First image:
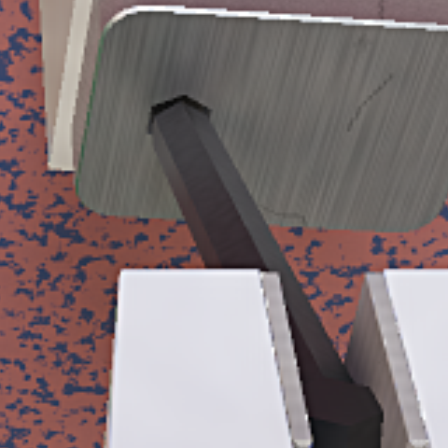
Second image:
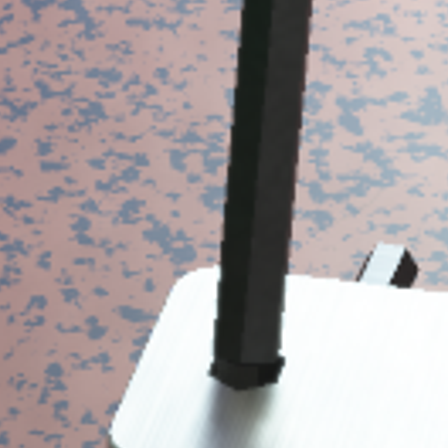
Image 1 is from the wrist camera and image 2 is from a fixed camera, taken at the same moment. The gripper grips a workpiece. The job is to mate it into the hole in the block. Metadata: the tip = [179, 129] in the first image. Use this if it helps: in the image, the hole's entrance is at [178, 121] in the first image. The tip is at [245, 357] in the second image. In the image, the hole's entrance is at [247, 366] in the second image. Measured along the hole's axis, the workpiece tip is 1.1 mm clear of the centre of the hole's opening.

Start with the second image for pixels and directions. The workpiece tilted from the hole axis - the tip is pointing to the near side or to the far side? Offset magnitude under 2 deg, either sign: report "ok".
Near side
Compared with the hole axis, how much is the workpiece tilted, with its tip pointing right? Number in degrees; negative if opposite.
-6
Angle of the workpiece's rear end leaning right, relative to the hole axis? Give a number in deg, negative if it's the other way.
+6
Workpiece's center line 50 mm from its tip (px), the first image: [298, 371]
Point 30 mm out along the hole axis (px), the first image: [212, 339]
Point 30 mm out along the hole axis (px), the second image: [239, 74]
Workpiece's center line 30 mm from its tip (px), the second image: [276, 19]
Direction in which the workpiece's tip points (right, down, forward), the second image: [-0.10, 0.97, 0.22]
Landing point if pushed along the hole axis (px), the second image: [246, 367]
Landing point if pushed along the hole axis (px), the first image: [178, 122]
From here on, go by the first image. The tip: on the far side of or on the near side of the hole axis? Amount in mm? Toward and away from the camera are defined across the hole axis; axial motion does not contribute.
Far side, 0.1 mm
